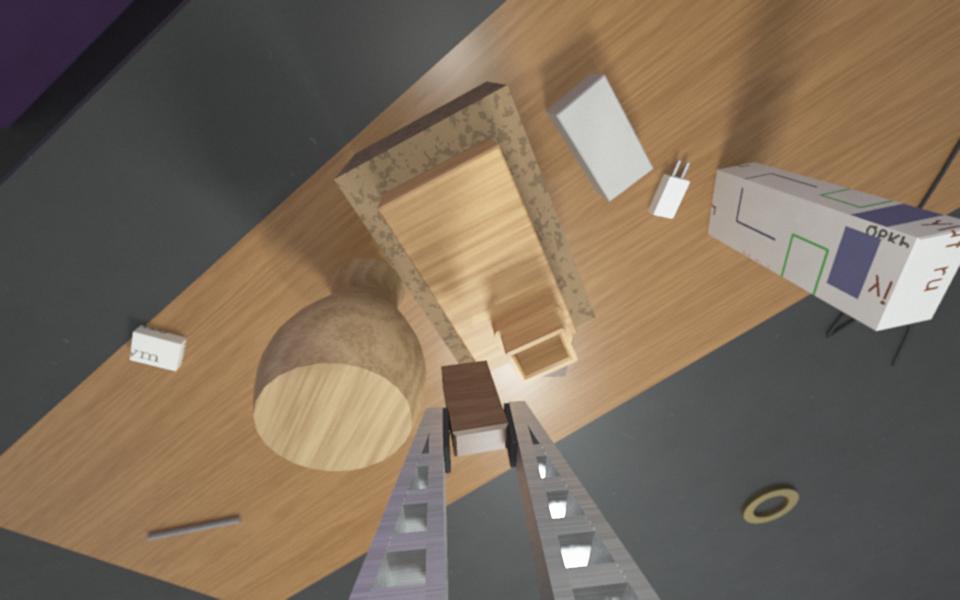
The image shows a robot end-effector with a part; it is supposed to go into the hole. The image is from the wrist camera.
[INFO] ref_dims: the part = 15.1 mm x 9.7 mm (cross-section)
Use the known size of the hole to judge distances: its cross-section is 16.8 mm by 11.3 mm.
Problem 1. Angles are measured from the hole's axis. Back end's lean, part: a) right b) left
a
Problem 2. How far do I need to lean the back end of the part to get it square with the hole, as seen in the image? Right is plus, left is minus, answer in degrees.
-4°
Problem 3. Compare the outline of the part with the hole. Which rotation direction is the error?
Clockwise
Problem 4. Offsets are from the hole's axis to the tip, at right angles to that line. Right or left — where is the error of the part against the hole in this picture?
Left
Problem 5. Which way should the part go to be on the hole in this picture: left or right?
right
